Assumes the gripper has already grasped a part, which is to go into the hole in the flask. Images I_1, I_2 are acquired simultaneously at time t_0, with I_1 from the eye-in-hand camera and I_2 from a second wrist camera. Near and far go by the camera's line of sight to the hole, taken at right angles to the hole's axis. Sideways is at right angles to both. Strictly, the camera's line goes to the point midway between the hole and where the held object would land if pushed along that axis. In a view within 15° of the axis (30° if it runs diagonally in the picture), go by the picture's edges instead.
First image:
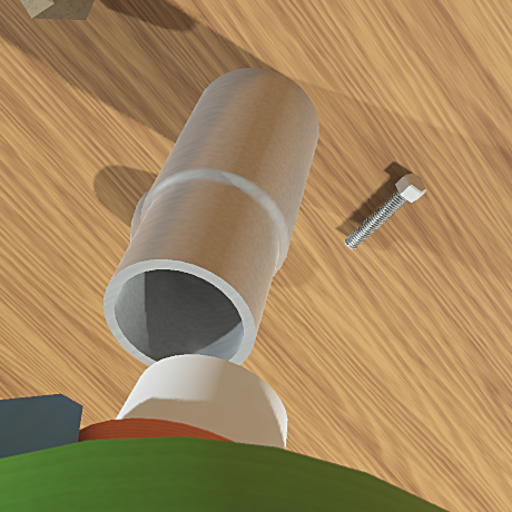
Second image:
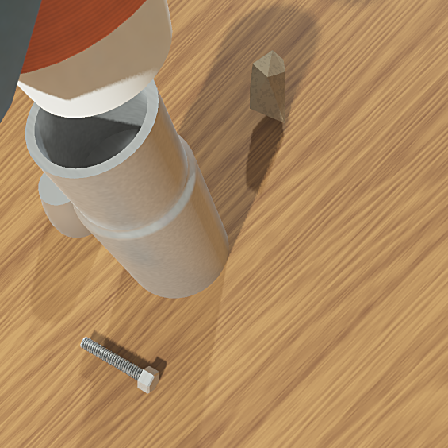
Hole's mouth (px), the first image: (177, 322)
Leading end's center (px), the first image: (210, 410)
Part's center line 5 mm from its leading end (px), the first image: (203, 431)
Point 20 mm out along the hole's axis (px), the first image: (153, 382)
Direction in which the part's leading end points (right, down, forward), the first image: [0.28, -0.62, 0.73]
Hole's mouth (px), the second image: (88, 114)
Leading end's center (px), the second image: (95, 50)
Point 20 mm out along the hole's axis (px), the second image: (57, 66)
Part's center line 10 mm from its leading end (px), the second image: (73, 11)
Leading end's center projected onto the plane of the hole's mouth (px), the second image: (152, 157)
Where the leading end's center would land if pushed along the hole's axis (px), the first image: (250, 280)
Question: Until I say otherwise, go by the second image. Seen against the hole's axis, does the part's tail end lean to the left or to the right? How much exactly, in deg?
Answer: 0°
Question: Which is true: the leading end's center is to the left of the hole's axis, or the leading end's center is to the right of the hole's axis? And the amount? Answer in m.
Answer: Right, 0.0081 m
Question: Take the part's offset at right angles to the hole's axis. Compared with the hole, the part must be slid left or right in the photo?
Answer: Left
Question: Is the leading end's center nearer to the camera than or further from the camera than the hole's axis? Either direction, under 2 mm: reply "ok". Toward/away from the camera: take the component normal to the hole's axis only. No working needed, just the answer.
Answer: Nearer
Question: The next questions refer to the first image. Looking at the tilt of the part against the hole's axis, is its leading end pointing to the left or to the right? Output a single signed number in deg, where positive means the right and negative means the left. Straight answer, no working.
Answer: 0
